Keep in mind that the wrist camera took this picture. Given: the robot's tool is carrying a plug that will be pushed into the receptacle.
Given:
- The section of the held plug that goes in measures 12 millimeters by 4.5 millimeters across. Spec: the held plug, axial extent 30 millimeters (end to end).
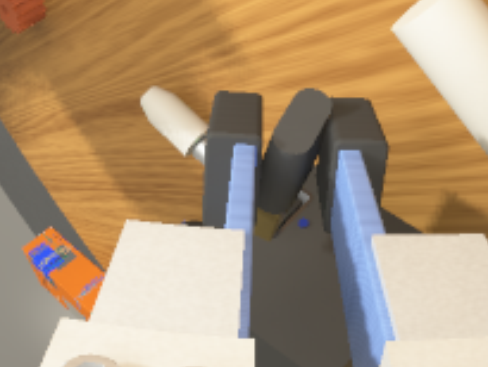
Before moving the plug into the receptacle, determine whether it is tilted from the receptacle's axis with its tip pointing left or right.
Left
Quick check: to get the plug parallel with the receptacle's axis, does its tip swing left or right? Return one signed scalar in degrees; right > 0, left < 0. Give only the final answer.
4
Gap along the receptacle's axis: 8.1 mm
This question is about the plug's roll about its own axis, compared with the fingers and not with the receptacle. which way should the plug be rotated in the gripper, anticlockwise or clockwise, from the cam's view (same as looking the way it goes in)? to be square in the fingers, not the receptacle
anticlockwise
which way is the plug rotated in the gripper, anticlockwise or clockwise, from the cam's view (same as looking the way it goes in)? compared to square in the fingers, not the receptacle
clockwise
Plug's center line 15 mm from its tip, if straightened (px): [280, 168]
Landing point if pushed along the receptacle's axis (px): [269, 234]
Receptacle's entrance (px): [282, 209]
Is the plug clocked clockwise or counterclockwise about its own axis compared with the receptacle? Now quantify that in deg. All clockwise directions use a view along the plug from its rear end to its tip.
14° counterclockwise
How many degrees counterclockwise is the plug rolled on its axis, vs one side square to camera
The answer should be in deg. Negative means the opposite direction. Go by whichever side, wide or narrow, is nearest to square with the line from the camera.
-10
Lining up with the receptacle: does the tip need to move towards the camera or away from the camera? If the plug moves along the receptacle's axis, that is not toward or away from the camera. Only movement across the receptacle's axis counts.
Away
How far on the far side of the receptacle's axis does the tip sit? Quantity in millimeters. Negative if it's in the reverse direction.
-6.3
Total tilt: 4°
